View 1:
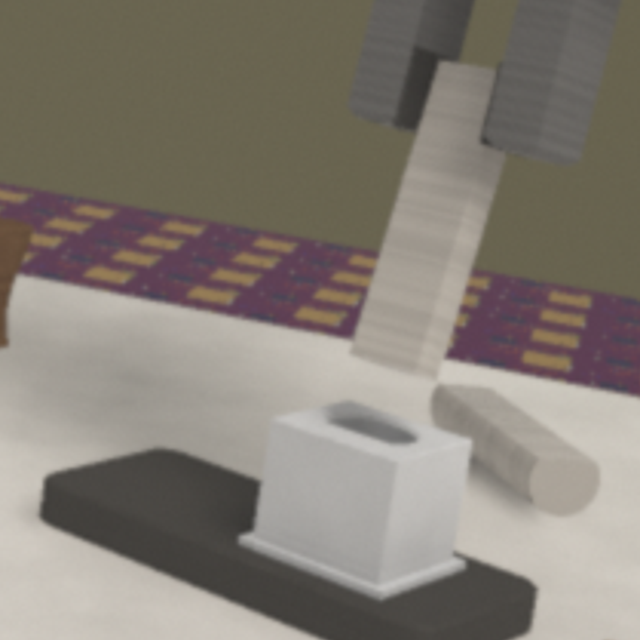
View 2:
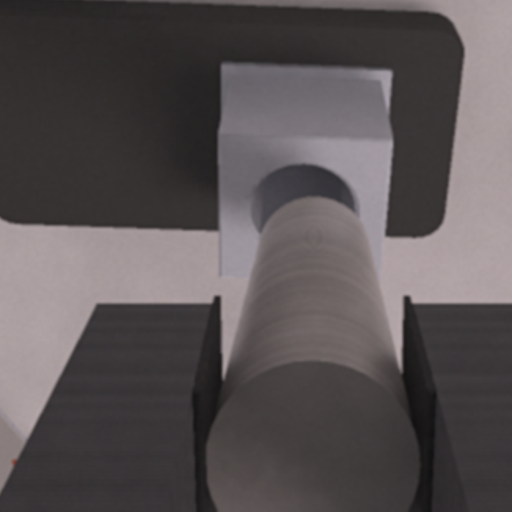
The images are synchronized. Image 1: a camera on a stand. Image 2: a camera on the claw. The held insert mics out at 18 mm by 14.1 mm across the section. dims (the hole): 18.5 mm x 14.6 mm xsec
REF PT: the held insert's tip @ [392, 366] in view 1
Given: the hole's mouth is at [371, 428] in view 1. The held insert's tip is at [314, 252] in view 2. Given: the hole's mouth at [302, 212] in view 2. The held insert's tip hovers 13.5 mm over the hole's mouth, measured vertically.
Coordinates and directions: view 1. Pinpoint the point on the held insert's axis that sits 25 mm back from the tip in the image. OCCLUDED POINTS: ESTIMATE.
[428, 249]

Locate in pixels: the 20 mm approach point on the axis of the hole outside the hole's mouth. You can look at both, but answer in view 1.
[387, 333]

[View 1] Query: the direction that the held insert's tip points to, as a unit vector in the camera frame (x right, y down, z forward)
[-0.32, 0.95, -0.08]

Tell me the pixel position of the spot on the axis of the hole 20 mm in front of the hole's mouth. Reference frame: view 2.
[301, 282]

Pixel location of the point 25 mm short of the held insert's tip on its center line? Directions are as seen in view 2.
[313, 307]

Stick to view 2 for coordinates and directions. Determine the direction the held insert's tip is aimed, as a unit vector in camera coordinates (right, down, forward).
[0.02, -0.08, 1.00]

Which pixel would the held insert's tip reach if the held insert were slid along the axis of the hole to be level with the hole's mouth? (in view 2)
[313, 207]

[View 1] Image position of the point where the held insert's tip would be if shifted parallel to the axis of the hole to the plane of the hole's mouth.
[382, 430]

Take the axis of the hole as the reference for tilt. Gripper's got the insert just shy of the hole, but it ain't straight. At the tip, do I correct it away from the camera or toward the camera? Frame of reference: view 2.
Toward

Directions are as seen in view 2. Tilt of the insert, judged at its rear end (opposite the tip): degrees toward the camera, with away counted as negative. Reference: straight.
19°

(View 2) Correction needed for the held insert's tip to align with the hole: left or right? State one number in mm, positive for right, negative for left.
-1.9

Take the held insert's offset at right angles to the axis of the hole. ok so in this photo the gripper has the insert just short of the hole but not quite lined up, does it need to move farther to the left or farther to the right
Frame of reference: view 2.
farther to the left

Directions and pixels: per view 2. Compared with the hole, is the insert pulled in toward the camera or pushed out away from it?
Pulled in

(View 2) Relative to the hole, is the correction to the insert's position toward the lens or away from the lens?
Away from the lens

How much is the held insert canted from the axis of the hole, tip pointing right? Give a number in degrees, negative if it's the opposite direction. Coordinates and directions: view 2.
+1

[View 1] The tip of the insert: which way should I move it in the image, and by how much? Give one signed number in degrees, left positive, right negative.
-8°

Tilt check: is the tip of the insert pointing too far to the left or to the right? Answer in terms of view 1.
left
